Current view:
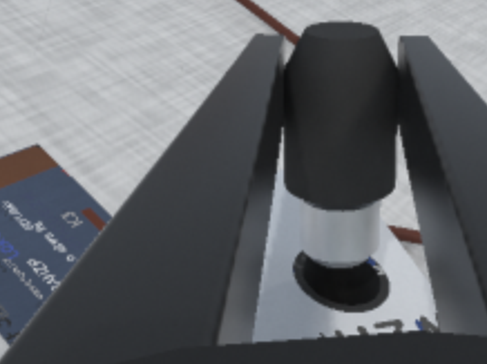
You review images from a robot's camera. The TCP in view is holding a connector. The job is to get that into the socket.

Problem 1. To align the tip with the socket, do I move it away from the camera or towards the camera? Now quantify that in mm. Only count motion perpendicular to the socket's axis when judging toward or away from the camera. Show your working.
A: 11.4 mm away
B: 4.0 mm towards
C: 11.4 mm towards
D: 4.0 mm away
Tip at [339, 253], socket at [341, 276]
Gap along the axis ≈ 7.8 mm
Pushed straight in, it lands at [329, 287]
Its miss has a component of 14.0 px towards the camera
Scale that way ≈ 3.47 px/mm
Offset = 14.0 / 3.47 = 4.0 mm
Final answer: D
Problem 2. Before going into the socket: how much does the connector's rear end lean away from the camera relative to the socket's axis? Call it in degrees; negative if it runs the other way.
8
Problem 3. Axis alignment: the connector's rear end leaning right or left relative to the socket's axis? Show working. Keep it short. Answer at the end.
Tip at [339, 253]
30 mm back along its center line: [341, 97]
If it were straight, that would be at [380, 114]
The difference has a component of 43.5 px left
At about 5.77 px/mm, that's 43.5 / 5.77 = 7.5 mm
Its rear end leans asin(7.5 / 30) = 14° that way, so its tip points right
Final answer: Left
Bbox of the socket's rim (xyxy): [302, 249, 380, 305]
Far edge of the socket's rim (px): [348, 252]
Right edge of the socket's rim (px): [380, 289]
